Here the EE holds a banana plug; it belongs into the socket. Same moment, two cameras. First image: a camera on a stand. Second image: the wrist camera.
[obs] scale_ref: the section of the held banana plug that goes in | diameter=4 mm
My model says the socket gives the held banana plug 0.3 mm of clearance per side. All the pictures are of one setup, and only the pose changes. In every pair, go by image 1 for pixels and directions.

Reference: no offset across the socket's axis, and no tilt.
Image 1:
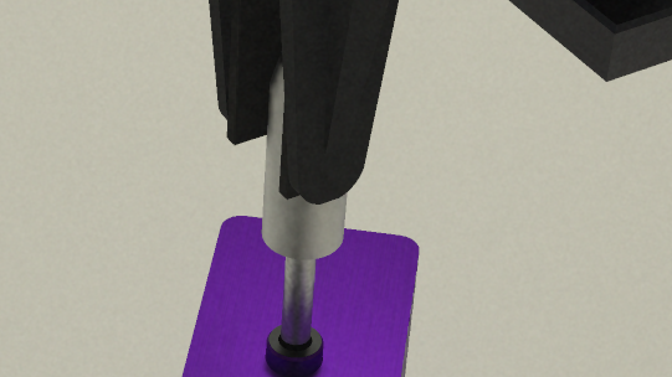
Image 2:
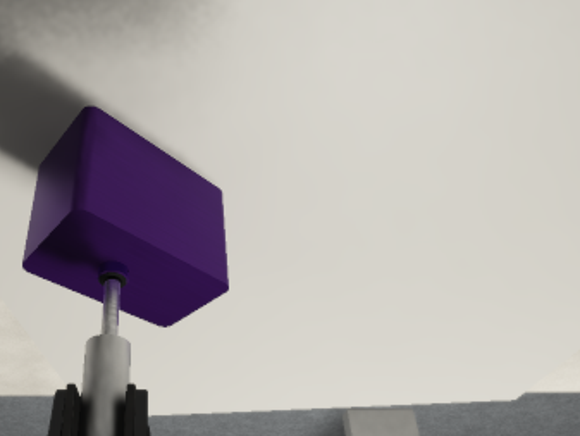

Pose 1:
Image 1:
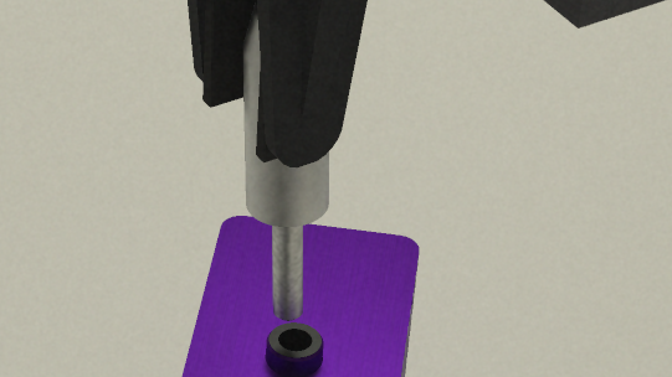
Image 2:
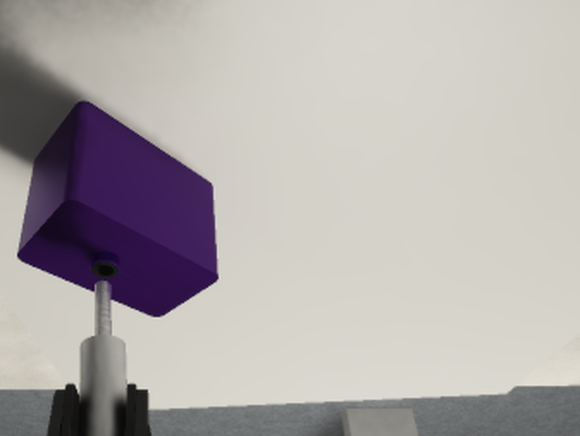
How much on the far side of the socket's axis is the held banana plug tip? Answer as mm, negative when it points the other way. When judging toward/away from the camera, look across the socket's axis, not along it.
-1

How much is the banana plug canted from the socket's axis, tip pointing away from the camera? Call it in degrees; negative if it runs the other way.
-3

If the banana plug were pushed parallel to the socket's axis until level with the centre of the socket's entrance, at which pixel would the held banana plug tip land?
[286, 344]

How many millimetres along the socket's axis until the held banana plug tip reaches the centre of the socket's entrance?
5 mm

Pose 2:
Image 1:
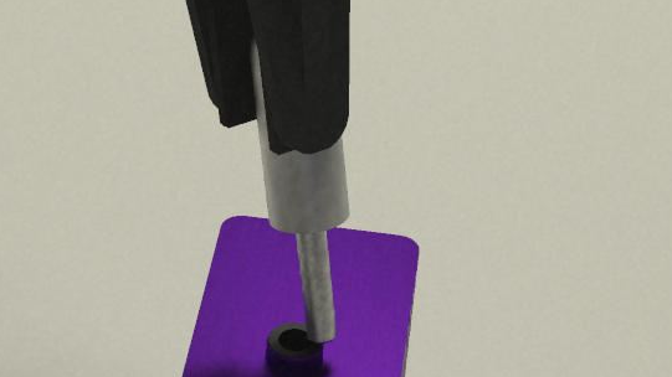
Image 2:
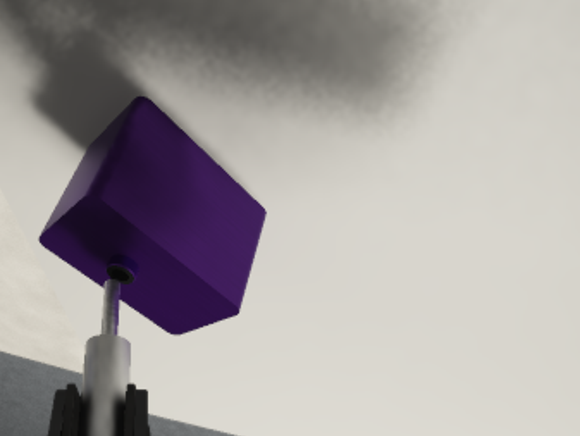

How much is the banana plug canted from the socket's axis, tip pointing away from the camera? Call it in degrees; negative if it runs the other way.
-14

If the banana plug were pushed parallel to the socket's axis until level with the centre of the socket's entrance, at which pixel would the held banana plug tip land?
[322, 342]

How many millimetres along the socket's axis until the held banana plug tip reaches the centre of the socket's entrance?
1 mm

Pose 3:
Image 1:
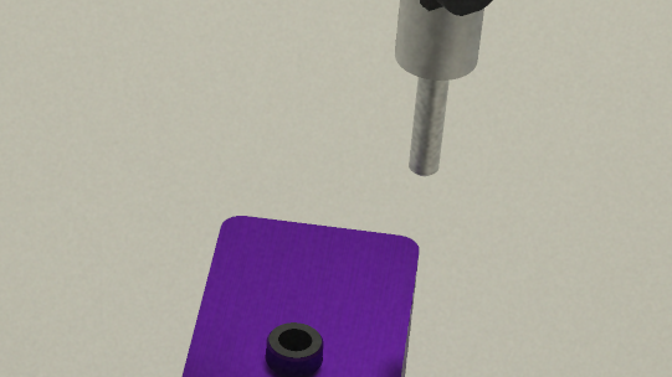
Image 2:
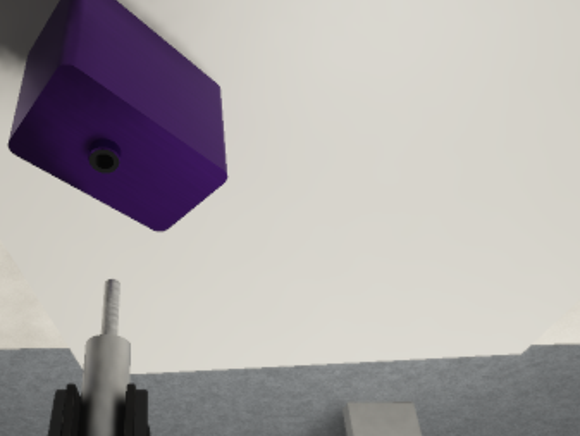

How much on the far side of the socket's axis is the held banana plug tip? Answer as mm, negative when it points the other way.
12

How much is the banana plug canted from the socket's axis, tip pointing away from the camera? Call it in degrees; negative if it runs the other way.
0

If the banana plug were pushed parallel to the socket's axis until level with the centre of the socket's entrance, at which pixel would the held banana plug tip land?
[409, 290]

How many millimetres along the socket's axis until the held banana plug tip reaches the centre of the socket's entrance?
21 mm

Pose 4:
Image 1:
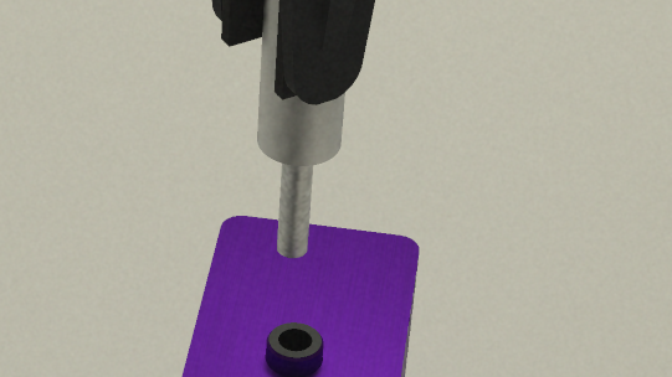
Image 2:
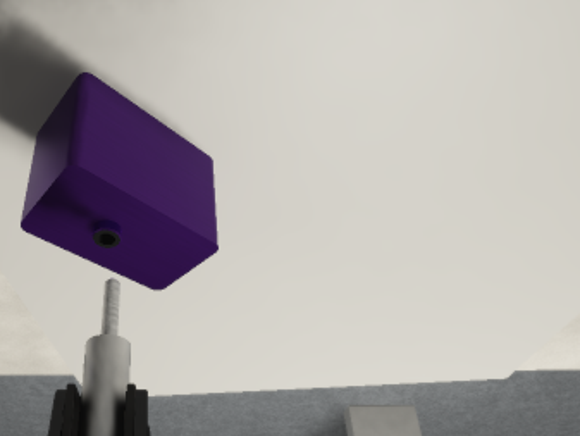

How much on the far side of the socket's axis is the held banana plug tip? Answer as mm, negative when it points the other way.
2

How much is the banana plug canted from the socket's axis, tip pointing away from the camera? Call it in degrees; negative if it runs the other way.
0

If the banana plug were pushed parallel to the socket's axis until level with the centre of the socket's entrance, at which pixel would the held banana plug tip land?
[286, 330]

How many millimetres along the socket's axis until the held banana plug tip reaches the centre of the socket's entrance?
14 mm
